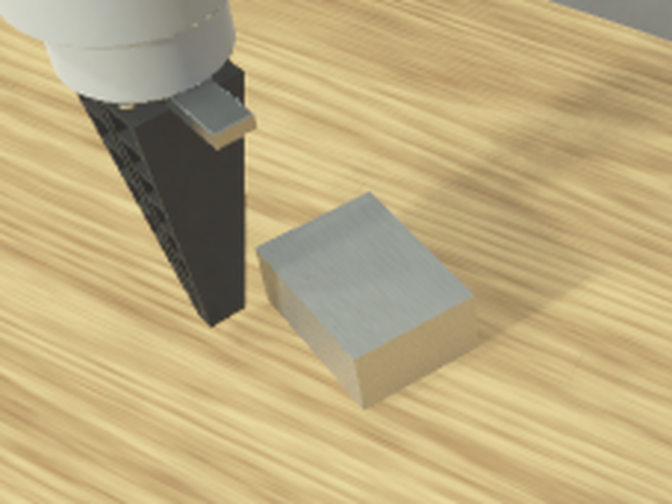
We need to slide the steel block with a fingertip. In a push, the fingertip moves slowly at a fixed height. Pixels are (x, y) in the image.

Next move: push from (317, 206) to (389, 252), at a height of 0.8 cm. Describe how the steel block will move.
It slides, and turns clockwise by about 15° (seen from above).
